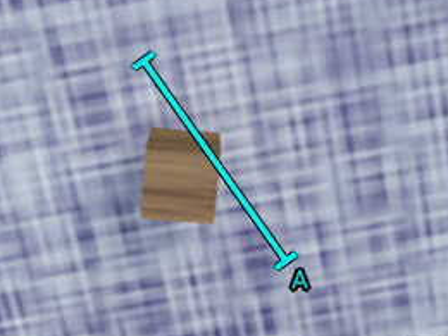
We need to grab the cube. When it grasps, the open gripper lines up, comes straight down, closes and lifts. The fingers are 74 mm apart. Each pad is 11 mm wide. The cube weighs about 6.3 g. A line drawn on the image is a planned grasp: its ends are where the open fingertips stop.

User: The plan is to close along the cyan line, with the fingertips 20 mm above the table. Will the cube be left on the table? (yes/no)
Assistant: yes
